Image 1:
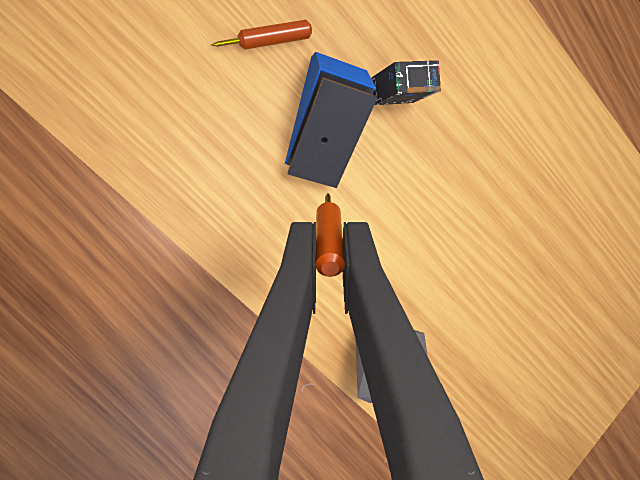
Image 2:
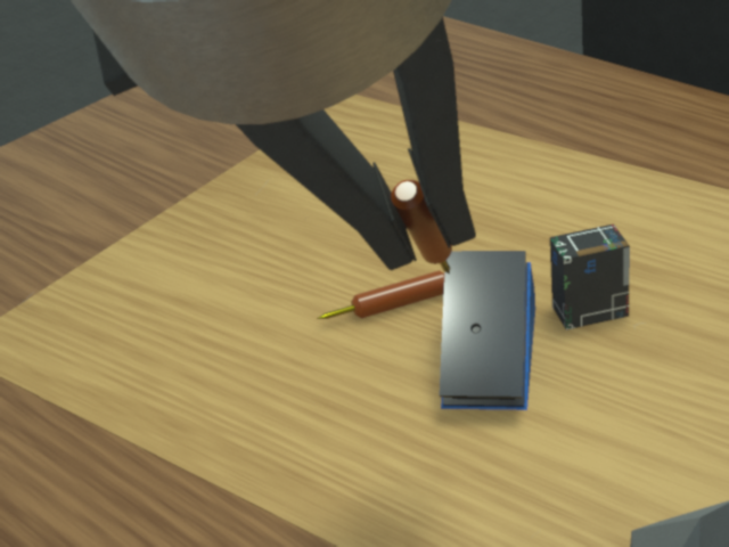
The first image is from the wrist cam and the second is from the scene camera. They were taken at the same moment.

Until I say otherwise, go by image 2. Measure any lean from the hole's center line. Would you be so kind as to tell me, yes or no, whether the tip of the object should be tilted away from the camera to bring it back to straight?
Yes

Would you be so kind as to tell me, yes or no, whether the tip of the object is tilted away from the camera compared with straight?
No

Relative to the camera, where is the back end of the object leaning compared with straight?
Away from the camera

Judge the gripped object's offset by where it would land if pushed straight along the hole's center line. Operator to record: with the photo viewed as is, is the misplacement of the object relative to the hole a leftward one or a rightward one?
Leftward

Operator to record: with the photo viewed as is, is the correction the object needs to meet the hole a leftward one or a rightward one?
Rightward

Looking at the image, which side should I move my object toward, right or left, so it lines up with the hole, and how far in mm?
Right, 3.4 mm

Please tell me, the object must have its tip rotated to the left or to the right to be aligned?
To the left.

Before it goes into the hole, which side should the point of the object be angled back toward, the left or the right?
It should be angled back toward the left.
